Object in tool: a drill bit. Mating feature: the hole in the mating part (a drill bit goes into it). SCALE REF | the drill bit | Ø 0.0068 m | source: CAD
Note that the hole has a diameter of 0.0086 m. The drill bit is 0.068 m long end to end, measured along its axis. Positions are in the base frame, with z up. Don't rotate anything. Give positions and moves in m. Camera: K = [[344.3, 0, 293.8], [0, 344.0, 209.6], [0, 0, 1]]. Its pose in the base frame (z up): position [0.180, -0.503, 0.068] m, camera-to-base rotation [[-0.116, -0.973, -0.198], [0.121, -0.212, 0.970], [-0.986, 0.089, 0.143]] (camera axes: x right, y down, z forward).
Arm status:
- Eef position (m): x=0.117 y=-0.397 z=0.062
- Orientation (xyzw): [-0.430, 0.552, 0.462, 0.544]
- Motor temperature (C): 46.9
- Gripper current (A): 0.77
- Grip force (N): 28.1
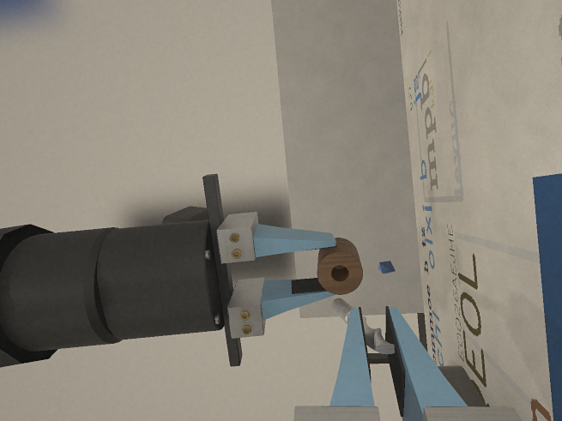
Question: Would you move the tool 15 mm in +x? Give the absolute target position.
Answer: x=0.132 y=-0.397 z=0.062

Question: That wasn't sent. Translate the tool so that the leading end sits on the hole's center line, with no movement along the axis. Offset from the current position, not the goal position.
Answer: x=0.012 y=0.000 z=-0.002
